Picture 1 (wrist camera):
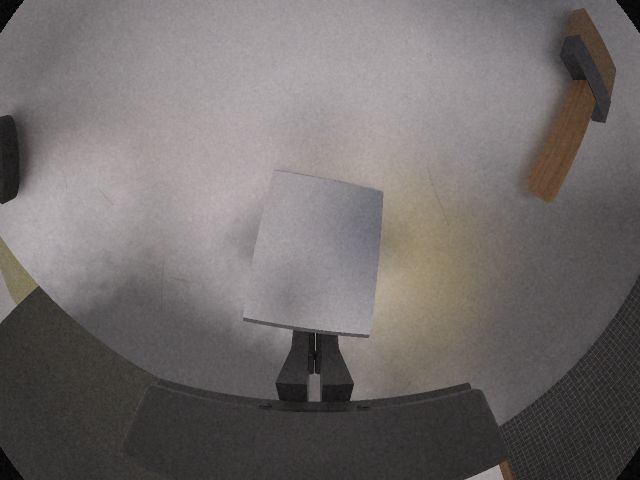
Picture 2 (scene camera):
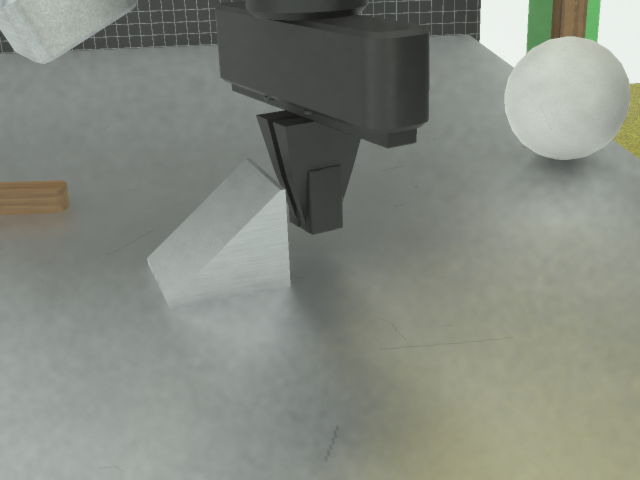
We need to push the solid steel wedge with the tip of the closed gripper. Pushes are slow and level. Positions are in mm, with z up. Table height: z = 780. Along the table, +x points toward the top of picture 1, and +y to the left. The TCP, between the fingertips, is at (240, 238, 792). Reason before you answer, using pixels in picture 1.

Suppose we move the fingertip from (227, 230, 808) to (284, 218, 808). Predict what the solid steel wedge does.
Center of mass: (315, 257)
Path: (332, 360) to (366, 266)
Looking along the push, its line passes 18 mm right of the center of mass.
Pushing on the right turns it counterclockwise.
Answer: It slides, and turns counterclockwise by about 55° (seen from above).
